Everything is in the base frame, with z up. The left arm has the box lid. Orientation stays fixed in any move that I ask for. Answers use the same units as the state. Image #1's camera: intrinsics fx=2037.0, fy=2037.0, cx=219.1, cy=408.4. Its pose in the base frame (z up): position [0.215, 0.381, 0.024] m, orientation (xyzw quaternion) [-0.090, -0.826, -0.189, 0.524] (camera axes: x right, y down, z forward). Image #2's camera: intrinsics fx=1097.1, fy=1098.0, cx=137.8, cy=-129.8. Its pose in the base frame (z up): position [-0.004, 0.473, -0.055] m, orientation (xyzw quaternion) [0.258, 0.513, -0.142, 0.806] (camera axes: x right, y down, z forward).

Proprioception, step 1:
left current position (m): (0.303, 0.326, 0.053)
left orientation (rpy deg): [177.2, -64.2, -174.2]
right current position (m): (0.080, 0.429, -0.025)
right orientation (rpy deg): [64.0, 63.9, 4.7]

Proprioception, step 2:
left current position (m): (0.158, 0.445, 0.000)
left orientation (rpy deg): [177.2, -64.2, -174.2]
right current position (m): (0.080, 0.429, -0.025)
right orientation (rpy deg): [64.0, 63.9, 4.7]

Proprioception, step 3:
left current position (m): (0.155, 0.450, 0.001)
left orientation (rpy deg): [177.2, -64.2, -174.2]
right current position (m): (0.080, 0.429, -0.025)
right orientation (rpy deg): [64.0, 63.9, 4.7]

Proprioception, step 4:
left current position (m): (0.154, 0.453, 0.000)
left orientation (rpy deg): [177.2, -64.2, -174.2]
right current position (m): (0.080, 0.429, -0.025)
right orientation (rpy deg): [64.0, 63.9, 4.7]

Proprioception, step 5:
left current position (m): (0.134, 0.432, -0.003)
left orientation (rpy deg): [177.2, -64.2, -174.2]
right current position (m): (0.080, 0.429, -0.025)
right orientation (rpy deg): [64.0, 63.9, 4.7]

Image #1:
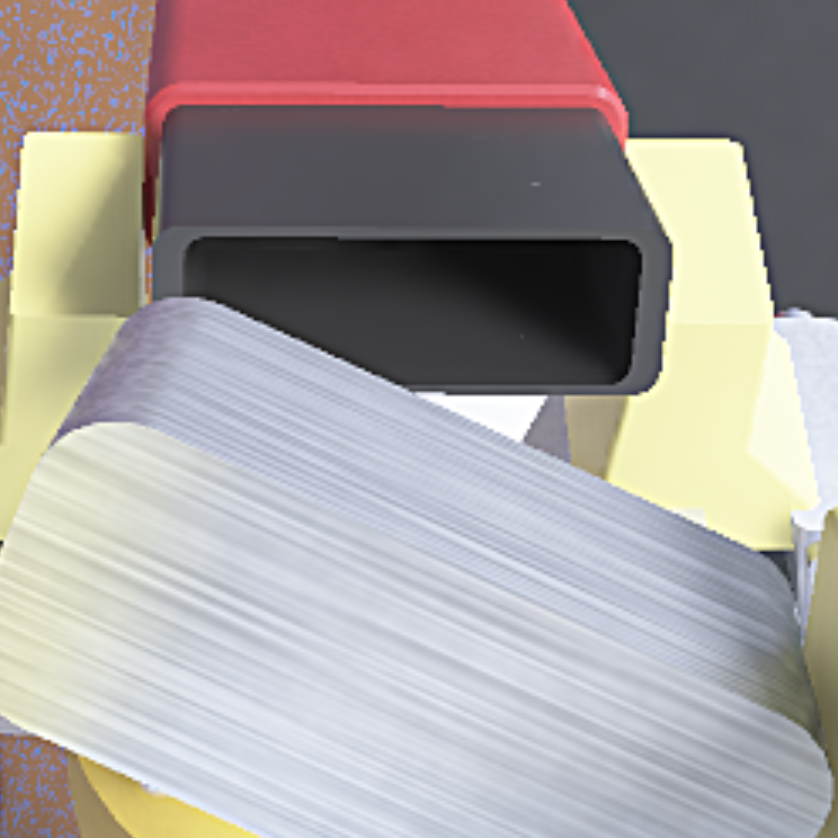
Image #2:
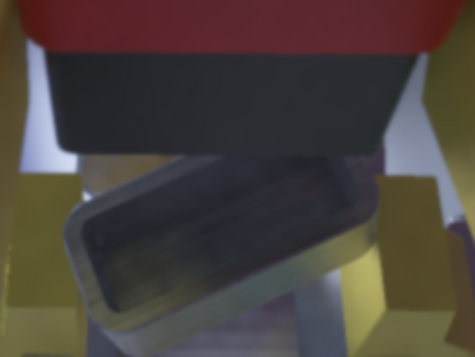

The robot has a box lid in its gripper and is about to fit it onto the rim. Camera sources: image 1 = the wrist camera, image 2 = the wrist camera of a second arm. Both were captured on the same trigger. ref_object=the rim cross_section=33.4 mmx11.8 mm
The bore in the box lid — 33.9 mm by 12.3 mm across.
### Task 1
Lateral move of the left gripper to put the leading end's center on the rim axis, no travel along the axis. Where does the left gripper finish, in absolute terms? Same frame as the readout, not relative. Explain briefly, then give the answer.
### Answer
Now at (0.134, 0.432, -0.003)
Move by (-0.001, -0.002, 0.002)
x: 0.134 - 0.001 = 0.133
y: 0.432 - 0.002 = 0.430
z: -0.003 + 0.002 = -0.001
So: (0.133, 0.430, -0.001)
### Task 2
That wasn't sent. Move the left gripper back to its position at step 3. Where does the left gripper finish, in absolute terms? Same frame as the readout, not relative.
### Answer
(0.155, 0.450, 0.001)
